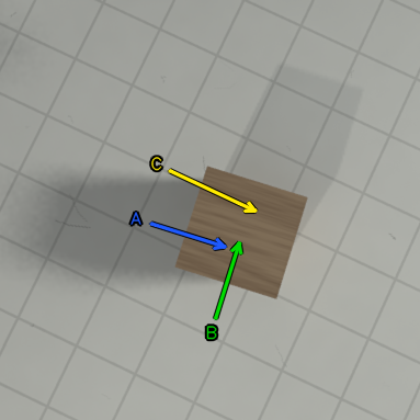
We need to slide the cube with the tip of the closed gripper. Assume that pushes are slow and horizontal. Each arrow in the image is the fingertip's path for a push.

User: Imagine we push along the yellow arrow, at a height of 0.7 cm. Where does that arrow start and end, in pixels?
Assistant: From (170, 170) to (254, 210)

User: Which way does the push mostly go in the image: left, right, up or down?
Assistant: right

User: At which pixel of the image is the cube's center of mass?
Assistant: (244, 230)

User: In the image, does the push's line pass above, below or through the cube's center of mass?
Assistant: Above it

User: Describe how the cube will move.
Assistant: It slides, and turns clockwise by about 25° (seen from above).
